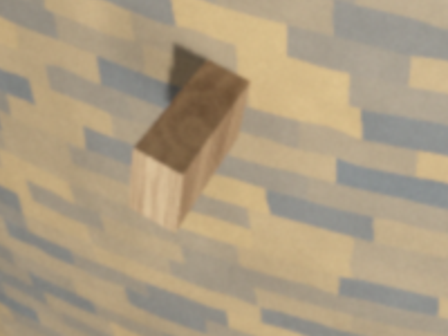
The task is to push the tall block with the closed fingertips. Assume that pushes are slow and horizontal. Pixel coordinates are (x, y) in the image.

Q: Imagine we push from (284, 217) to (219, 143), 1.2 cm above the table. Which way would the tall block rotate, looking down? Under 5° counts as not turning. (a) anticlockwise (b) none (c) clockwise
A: c
